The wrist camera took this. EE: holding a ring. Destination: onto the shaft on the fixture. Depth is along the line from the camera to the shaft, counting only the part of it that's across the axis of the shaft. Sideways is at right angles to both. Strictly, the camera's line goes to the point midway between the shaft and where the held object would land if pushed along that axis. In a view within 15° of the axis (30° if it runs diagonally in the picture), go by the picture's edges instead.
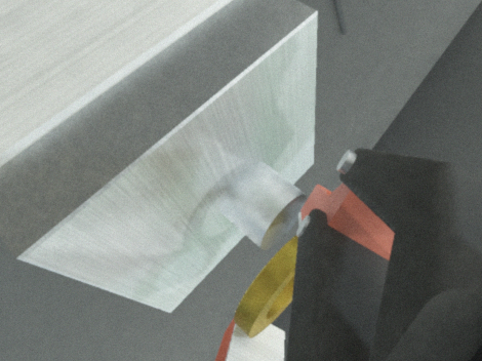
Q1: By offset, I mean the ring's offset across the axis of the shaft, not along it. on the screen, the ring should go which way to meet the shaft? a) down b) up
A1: b

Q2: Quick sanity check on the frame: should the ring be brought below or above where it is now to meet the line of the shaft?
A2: Above
